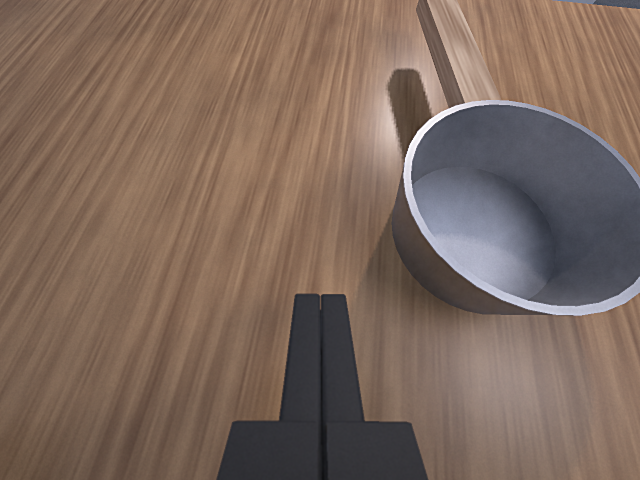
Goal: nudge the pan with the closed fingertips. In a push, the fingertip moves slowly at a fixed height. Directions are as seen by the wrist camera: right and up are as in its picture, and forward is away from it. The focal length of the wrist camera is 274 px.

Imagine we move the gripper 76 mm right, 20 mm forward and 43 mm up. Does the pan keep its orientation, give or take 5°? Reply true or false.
true

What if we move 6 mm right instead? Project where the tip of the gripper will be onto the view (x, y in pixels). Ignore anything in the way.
(333, 303)

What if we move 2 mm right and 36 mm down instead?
(325, 384)

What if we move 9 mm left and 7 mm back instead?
(298, 307)

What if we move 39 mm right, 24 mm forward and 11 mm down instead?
(394, 314)
